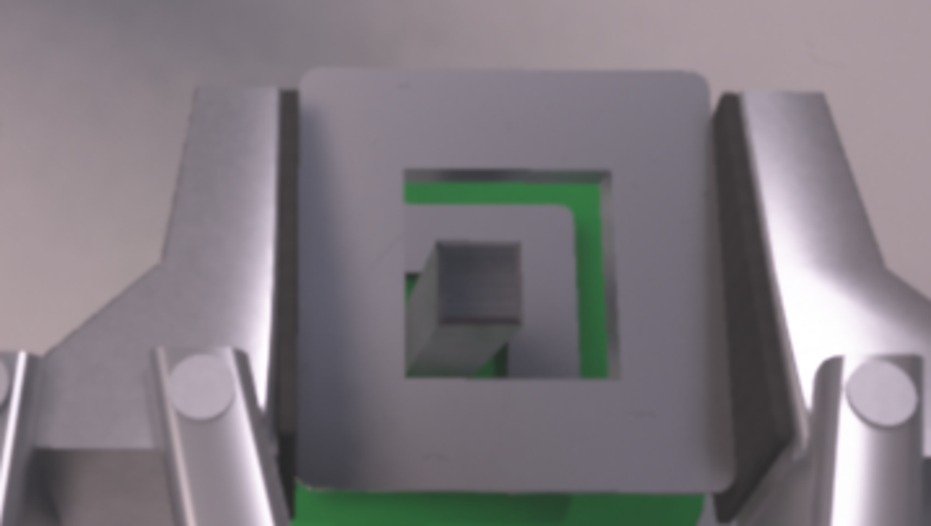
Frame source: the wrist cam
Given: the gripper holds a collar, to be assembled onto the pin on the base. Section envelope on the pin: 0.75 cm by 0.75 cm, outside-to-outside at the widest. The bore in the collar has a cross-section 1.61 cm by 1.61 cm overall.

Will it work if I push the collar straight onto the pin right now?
Yes. It's lined up and straight, so push it straight on.
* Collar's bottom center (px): [501, 282]
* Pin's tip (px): [480, 281]
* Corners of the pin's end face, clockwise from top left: [443, 245], [515, 246], [517, 317], [445, 317]
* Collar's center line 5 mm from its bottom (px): [510, 272]
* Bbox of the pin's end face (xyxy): [443, 245, 517, 317]
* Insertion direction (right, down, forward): [0.00, 0.28, 0.96]
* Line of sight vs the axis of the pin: 11 deg
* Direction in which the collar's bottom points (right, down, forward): [0.00, 0.28, 0.96]
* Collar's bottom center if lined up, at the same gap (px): [499, 254]
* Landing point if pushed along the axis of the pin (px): [482, 307]
